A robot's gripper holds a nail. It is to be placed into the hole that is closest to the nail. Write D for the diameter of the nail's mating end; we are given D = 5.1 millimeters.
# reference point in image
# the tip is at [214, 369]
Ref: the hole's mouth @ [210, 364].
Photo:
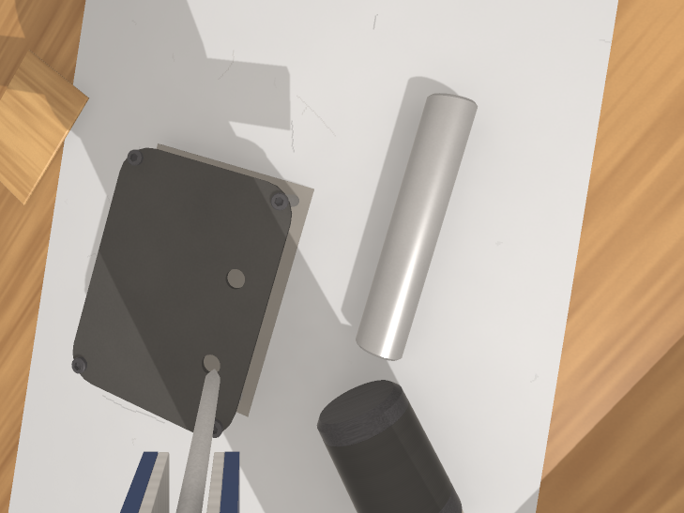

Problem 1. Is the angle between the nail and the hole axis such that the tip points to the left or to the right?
Left

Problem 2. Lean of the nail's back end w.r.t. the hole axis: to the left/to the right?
Right

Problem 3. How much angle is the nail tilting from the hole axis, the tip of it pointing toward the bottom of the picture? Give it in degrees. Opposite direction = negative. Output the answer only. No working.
-1

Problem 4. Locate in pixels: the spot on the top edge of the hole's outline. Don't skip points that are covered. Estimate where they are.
[210, 354]

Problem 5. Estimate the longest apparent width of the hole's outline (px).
21 px

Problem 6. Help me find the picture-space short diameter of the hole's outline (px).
18 px

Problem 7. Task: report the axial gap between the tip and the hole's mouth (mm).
5 mm

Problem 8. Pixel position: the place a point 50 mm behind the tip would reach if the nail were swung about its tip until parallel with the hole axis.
[144, 447]

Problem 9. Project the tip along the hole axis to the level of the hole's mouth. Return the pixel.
[218, 364]
